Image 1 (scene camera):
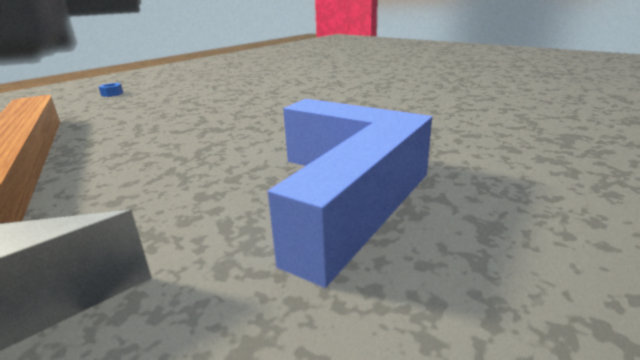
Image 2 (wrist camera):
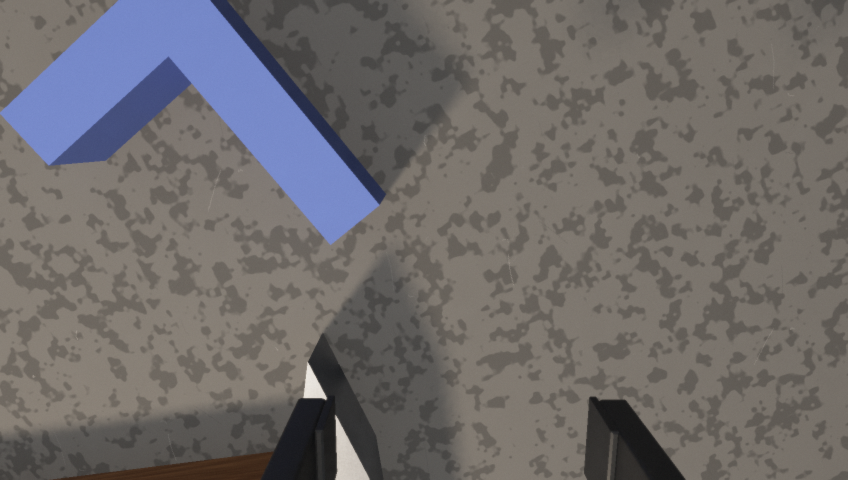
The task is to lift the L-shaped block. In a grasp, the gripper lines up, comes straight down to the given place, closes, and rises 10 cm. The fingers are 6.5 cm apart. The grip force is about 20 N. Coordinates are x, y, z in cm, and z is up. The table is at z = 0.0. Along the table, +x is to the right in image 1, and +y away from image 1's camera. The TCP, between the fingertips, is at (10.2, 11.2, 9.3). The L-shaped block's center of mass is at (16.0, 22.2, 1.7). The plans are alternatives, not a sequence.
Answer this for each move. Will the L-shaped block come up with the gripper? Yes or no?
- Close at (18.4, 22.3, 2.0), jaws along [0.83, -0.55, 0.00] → No
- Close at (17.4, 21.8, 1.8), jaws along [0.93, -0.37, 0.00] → Yes
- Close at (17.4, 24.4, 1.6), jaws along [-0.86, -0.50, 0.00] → Yes
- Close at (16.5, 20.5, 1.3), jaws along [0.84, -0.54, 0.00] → Yes
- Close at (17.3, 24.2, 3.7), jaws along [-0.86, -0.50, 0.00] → No
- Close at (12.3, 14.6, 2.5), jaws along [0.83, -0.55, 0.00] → No
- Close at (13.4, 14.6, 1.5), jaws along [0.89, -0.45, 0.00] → No
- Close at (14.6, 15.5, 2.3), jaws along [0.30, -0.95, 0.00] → No
